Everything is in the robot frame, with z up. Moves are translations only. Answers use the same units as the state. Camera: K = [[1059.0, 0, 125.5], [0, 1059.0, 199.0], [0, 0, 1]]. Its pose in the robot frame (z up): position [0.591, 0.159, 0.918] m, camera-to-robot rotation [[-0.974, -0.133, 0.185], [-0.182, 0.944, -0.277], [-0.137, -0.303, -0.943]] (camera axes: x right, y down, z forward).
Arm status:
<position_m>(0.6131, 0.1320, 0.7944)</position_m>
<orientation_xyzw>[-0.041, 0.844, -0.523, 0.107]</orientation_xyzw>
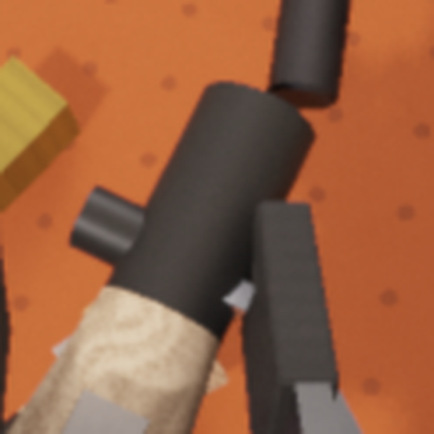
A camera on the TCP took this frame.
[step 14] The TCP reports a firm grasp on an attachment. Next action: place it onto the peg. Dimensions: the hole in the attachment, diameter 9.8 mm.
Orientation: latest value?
[-0.041, 0.844, -0.523, 0.107]

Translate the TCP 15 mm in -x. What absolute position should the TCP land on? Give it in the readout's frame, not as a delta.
(0.5981, 0.1320, 0.7944)
